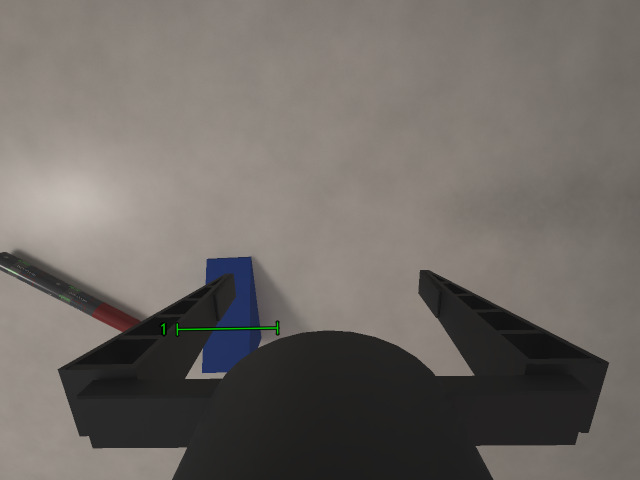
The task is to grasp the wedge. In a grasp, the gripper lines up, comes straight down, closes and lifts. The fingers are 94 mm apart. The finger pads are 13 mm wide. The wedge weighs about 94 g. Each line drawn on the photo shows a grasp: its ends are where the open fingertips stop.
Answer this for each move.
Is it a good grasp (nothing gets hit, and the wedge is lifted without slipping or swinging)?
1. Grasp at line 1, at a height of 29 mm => Yes.
